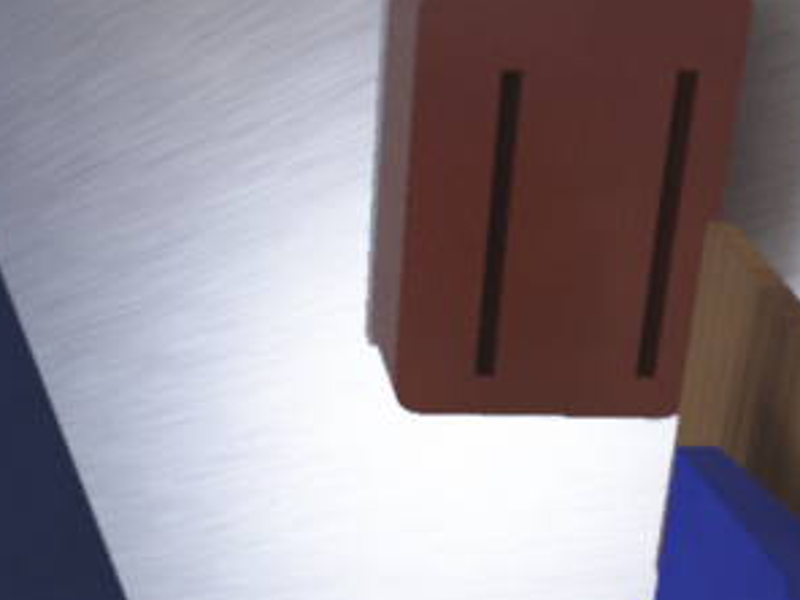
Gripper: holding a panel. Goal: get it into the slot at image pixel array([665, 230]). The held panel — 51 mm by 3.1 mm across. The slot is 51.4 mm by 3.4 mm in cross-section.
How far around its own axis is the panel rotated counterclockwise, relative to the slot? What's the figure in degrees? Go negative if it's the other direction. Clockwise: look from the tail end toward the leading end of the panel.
0.0

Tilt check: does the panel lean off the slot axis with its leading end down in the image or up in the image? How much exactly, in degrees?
up, 0.4°
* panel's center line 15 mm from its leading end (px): [708, 442]
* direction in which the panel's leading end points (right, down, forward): [0.25, -0.34, 0.91]

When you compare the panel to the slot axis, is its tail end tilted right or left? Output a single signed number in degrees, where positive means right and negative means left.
-11.5
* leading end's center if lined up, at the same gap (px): [763, 291]
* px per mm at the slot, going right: 6.1
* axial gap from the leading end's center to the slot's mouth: 39.1 mm
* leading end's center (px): [691, 403]

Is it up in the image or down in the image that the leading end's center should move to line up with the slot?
up
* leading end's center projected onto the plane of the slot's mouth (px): [609, 324]
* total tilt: 11.5°
